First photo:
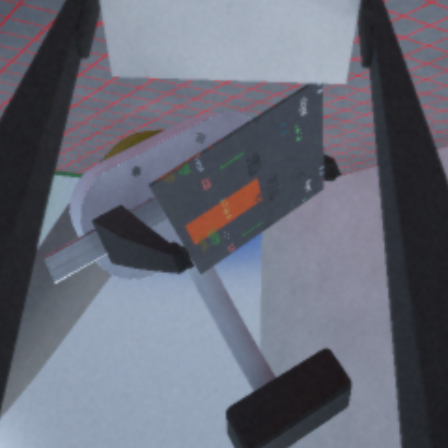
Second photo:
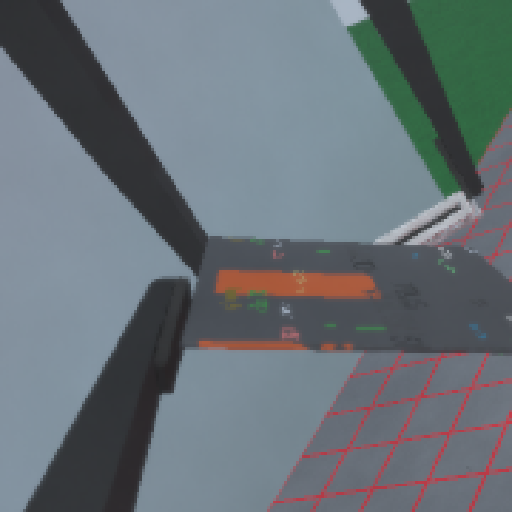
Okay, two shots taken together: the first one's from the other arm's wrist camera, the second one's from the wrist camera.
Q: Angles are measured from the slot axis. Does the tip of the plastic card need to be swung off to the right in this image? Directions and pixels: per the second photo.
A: Yes.

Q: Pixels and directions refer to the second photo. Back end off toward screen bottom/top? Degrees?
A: Toward screen bottom, 8°

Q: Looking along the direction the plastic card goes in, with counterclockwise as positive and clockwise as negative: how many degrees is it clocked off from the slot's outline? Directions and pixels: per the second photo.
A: -34°

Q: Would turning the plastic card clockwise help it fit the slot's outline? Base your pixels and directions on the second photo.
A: No.

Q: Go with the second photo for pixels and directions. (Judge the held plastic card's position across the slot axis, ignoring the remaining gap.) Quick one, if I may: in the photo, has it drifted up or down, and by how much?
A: Up, 6.0 mm

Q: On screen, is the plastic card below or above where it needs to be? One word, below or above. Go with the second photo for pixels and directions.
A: above

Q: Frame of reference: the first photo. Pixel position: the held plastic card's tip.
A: x=239, y=128

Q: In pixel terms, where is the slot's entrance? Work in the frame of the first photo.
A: x=231, y=73

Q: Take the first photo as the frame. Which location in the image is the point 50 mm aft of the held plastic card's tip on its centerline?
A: x=255, y=195

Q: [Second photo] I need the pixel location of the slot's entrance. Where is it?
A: x=355, y=268

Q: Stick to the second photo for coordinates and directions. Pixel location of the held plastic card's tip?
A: x=343, y=243

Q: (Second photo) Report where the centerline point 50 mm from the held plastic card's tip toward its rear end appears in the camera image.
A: x=367, y=292

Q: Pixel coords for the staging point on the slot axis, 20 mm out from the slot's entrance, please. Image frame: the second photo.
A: x=343, y=273

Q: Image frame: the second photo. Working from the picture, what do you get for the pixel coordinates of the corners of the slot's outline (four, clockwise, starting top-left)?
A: x=254, y=325, x=454, y=207, x=457, y=211, x=257, y=330

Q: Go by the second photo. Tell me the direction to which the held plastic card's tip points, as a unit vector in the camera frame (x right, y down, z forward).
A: [-0.23, -0.25, 0.94]

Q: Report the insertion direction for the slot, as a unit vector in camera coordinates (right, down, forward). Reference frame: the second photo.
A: [-0.03, -0.12, 0.99]

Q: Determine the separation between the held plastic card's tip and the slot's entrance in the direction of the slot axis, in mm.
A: 15.5 mm

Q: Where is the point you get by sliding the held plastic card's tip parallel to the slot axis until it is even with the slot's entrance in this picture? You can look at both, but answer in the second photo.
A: x=352, y=242

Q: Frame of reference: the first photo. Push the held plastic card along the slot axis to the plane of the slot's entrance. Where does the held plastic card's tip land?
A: x=240, y=89

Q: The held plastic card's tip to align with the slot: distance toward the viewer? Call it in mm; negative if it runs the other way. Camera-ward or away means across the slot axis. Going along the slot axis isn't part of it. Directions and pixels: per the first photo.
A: -5.5

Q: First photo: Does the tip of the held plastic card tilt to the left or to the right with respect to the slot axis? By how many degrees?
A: left, 7 degrees

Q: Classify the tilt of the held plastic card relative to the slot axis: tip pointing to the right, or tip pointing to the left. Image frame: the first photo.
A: left
